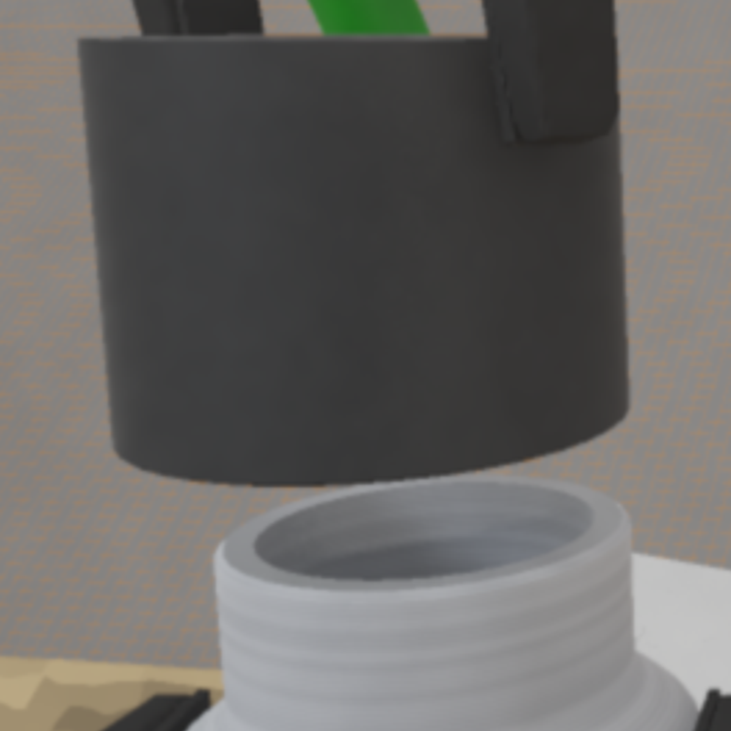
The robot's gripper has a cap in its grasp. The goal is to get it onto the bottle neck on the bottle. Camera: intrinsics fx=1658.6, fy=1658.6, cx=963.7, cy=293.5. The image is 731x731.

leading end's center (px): [383, 420]
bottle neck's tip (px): [429, 526]
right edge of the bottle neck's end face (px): [620, 508]
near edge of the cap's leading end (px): [383, 484]
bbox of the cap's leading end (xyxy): [113, 370, 629, 487]
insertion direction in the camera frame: [0.00, 0.99, 0.16]
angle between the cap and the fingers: 13°
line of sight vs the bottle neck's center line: 73°
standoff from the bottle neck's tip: 11.5 mm
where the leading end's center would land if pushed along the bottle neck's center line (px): [391, 558]
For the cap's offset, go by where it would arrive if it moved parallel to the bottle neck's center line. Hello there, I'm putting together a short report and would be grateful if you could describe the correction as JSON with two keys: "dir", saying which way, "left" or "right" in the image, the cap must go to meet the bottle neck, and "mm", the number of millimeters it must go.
{"dir": "right", "mm": 3.1}
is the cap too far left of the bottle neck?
yes
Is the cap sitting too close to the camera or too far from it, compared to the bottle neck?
Too close
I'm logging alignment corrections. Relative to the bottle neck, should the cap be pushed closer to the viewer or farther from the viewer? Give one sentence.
It should be pushed farther from the viewer.
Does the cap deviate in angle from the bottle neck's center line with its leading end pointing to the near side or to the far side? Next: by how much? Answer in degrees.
0°
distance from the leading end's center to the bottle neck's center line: 8.7 mm
